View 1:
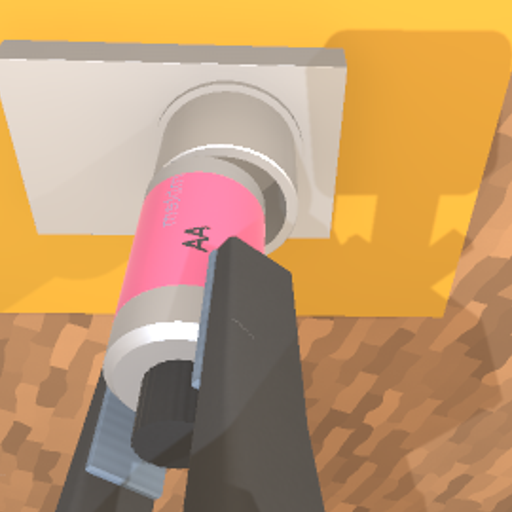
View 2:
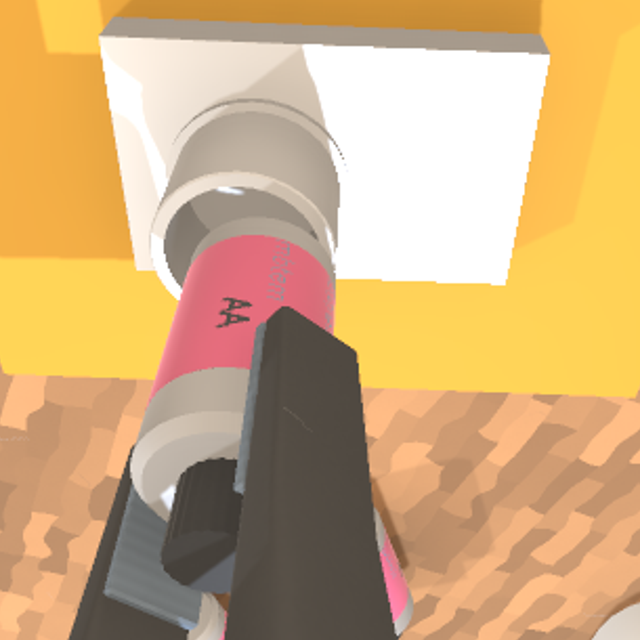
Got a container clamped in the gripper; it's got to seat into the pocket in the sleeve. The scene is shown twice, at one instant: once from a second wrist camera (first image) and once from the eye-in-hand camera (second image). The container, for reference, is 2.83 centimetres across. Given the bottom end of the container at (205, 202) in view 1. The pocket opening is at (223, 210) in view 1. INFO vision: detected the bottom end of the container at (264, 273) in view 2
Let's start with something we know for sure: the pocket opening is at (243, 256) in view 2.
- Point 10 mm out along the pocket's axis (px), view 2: (236, 286)
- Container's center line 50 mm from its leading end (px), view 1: (184, 368)
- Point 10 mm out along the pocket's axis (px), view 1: (221, 236)
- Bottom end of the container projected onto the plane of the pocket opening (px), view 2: (264, 270)
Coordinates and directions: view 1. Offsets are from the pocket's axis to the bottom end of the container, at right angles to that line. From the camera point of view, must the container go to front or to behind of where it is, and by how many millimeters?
To behind, 2.6 mm
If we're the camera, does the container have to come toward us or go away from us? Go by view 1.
away from us
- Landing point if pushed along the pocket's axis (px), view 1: (206, 199)
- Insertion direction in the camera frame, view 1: [-0.02, -0.65, 0.76]
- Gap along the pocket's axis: 1.3 mm
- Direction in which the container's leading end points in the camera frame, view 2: [0.02, -0.62, 0.78]
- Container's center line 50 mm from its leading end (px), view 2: (230, 471)
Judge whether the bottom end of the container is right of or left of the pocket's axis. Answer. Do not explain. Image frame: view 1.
Left
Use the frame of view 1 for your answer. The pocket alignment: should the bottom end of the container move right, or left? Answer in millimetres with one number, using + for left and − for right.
-4.5
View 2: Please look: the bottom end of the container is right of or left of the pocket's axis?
Right
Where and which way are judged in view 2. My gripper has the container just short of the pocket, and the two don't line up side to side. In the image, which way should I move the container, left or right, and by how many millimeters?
Left, 4.7 mm
